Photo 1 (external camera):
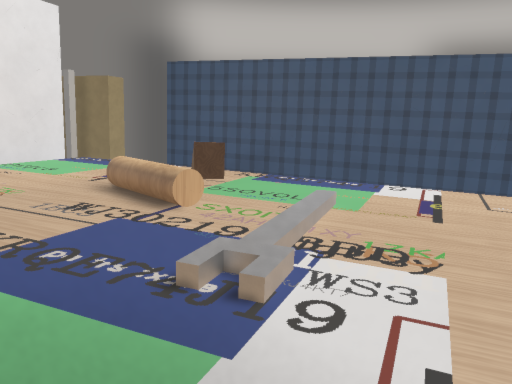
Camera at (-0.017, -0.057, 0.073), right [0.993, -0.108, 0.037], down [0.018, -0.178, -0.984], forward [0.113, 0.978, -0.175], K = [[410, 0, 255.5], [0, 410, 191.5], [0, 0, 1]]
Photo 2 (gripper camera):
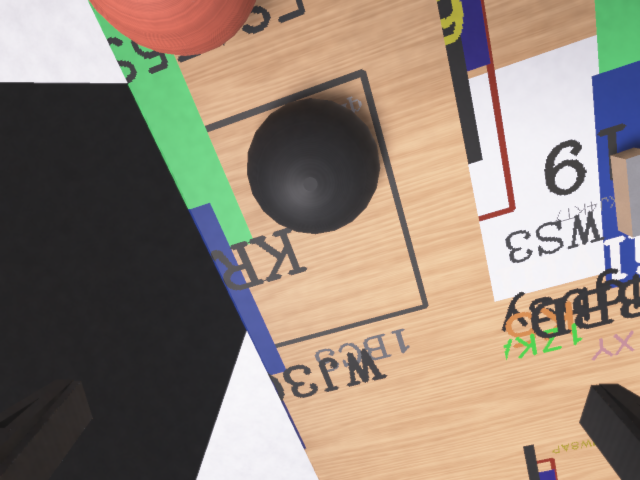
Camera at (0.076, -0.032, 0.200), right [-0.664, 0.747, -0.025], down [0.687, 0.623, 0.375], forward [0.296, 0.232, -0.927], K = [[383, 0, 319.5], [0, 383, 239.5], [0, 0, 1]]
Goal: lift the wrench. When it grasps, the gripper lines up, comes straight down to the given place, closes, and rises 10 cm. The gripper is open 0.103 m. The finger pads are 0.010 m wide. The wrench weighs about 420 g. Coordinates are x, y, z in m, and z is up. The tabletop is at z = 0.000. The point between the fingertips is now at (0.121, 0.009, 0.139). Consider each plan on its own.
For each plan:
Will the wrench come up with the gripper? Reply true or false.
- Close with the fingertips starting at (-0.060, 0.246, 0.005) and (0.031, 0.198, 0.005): false
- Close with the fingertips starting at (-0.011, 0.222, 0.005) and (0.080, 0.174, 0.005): true
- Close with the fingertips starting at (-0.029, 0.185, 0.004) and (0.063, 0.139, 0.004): true
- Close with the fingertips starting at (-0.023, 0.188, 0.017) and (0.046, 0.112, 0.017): false
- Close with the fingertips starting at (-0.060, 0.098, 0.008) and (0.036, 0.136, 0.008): false
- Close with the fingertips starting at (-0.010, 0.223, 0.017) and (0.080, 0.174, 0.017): false
